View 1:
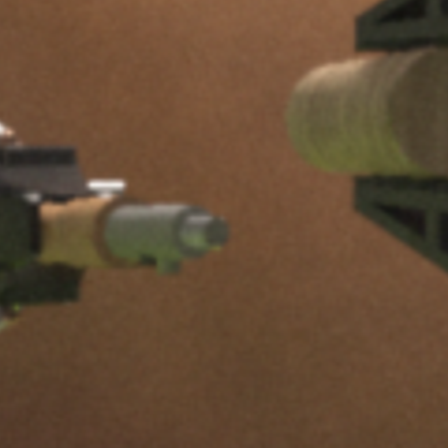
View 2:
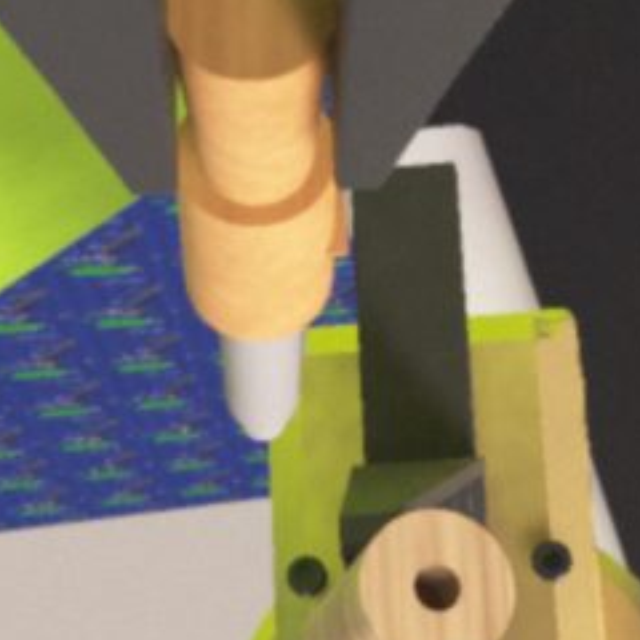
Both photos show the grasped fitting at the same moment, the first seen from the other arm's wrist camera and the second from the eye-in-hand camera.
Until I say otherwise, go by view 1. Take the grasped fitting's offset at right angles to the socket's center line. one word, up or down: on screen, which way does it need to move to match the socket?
up

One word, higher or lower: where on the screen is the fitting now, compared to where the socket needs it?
lower

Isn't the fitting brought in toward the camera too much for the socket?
Yes

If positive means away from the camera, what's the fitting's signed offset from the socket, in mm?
-13.7 mm

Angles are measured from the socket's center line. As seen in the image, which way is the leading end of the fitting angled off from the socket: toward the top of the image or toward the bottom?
top

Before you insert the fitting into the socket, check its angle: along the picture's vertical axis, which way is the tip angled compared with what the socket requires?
Up

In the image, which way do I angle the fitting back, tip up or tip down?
Tip down

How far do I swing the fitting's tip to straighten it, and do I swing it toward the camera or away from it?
9°, toward the camera

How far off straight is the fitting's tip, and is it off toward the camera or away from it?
9°, away from the camera

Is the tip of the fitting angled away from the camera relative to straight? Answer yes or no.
yes
